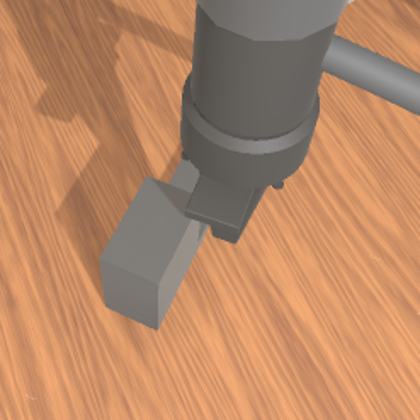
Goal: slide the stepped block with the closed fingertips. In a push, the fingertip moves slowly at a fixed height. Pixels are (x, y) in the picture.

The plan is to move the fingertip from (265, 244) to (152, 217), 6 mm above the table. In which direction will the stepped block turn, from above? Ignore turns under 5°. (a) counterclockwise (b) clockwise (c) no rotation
a
